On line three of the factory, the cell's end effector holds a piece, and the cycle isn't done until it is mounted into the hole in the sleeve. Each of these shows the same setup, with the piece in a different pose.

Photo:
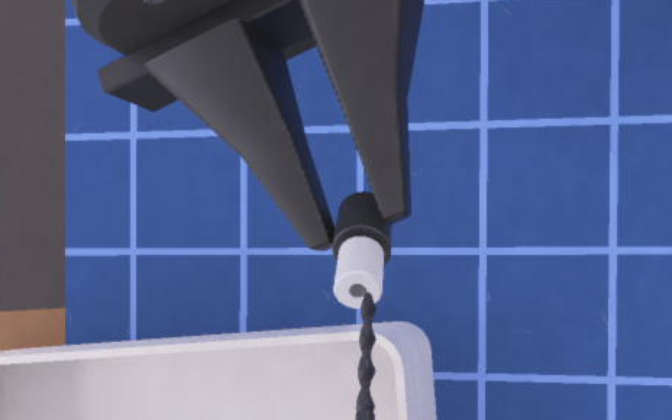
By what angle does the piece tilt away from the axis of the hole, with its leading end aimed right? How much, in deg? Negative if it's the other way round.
-1.5
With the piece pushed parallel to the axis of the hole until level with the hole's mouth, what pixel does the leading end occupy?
[369, 290]

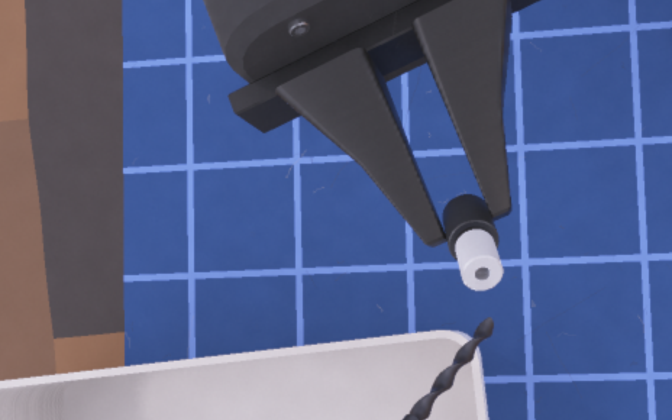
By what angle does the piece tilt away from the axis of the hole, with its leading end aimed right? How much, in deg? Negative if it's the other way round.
34.1
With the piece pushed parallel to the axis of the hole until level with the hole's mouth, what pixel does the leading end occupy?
[471, 254]
